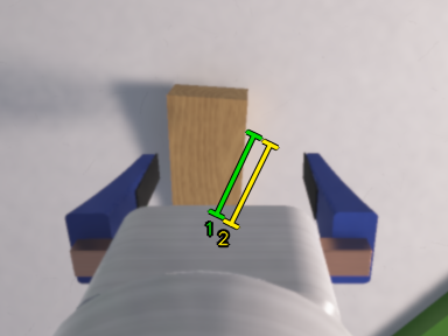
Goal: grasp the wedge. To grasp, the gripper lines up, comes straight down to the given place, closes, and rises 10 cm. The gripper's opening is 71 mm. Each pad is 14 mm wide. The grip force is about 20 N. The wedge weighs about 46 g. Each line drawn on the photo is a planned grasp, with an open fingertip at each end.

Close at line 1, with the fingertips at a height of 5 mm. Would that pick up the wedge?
No
